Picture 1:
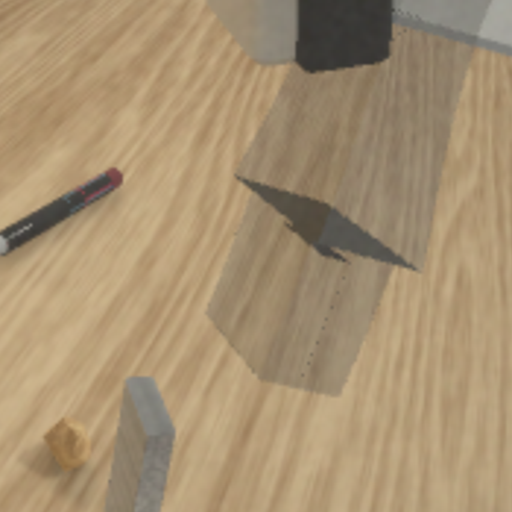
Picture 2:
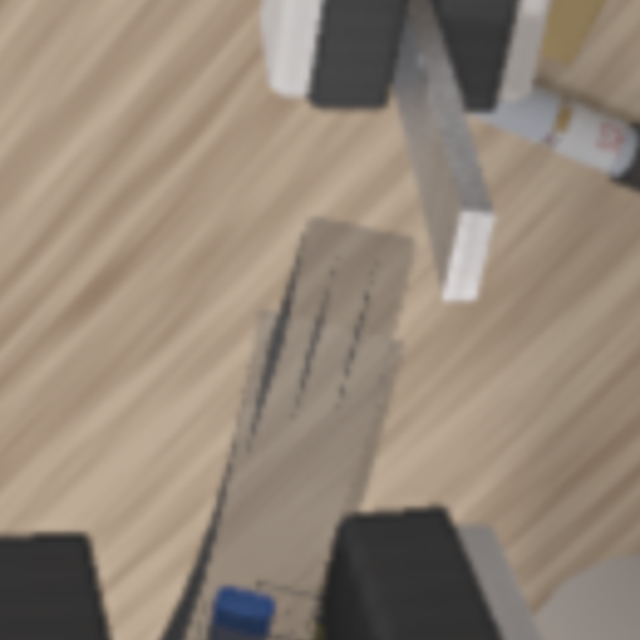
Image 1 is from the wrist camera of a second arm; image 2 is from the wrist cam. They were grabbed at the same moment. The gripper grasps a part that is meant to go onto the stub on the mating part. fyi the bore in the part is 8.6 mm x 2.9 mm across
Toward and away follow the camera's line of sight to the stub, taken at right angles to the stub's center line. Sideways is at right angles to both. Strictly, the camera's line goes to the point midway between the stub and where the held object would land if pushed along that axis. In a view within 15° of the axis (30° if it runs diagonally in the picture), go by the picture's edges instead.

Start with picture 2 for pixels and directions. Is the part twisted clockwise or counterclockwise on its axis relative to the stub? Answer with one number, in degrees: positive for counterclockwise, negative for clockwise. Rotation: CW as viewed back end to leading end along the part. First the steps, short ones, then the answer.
Across its leading end, its midline runs from (297, 276) to (403, 300)
Matched to the stub, that would run from (297, 276) to (403, 300)
So it's rolled about 0°
=> 0

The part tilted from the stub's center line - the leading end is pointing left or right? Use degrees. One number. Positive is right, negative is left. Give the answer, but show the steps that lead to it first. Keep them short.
Leading end at (350, 288)
30 mm back along its center line: (247, 620)
If it were straight, that would be at (398, 590)
The difference has a component of 156.7 px left
At about 16.1 px/mm, that's 156.7 / 16.1 = 9.7 mm
Its back end leans asin(9.7 / 30) = 19° that way, so its leading end points right
=> 19

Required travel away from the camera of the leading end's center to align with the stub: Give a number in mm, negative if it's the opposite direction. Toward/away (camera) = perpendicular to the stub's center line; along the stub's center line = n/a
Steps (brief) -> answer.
Picture 2: leading end at (350, 288), stub at (468, 257)
Picture 1: leading end at (269, 355), stub at (150, 404)
Let g be the gap along the axis, d the offset away from picture 2's camera, and s the offset to the right in picture 2
s ≈ -9.1 mm
In picture 2 it looks -0.2 mm out along the axis: 0.64 g + 0.77 d + 0.03 s = -0.2
In picture 1 it looks 9.4 mm across the axis (right is positive): -0.62 d - 0.79 s = 9.4
Solving: g = 4.4 mm, d = -3.6 mm
=> 3.6

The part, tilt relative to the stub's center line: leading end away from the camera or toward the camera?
toward

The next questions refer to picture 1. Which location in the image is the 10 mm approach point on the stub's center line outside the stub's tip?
(166, 302)

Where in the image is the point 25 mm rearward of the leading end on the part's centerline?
(376, 69)

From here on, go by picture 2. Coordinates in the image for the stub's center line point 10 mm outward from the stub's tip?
(490, 343)

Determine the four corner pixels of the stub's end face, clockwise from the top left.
(461, 212), (495, 213), (475, 300), (442, 300)

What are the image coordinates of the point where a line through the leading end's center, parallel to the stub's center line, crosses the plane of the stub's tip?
(343, 250)

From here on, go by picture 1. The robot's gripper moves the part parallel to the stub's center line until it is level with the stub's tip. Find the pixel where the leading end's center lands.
(259, 401)
